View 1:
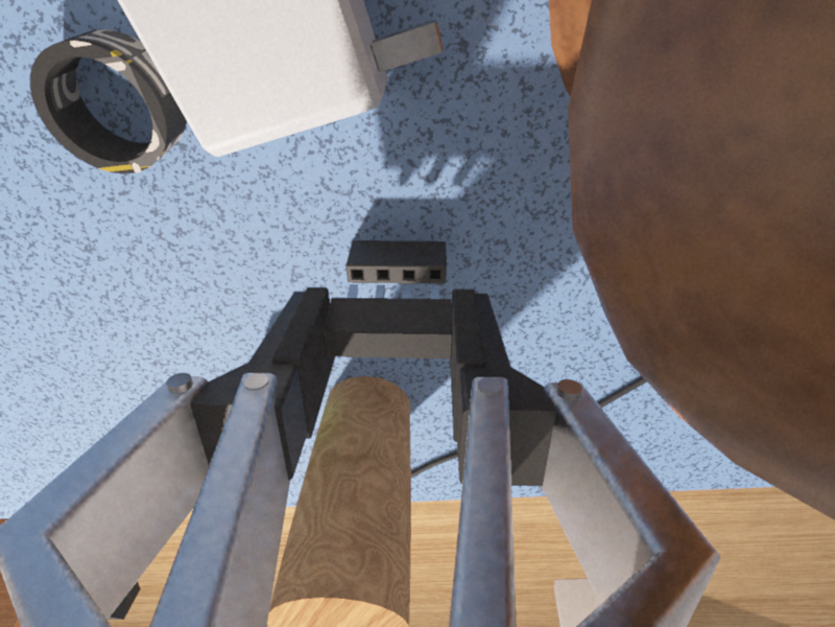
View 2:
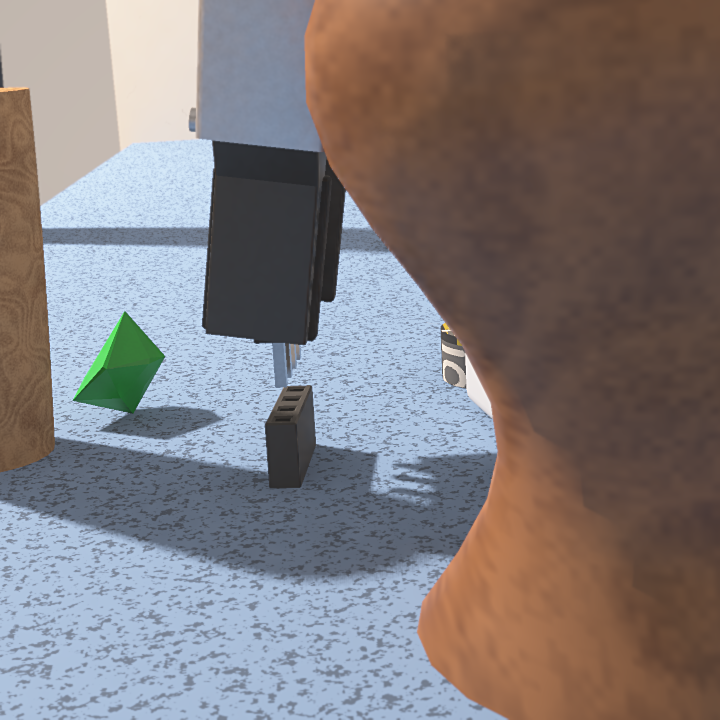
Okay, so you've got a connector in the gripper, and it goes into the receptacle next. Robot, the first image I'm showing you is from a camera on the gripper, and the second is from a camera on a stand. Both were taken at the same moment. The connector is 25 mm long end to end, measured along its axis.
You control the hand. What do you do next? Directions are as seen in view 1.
It's lined up and straight, so guide it straight in.
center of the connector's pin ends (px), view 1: (394,288)
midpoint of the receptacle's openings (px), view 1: (396,275)
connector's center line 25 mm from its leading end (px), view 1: (388,345)
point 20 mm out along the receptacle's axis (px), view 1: (391,316)
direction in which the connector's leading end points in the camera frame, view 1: [0.03, -0.63, 0.77]
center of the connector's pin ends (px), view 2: (288,372)
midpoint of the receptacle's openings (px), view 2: (289,403)
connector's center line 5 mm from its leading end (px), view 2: (287,350)
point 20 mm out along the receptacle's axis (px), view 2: (283,315)
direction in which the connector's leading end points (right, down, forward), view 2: [0.06, 0.97, 0.24]
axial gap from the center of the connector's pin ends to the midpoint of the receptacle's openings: 7.2 mm
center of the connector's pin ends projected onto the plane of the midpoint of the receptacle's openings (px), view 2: (291,403)
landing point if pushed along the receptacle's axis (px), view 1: (396,274)

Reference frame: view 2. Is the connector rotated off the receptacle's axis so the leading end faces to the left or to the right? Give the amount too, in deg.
0°
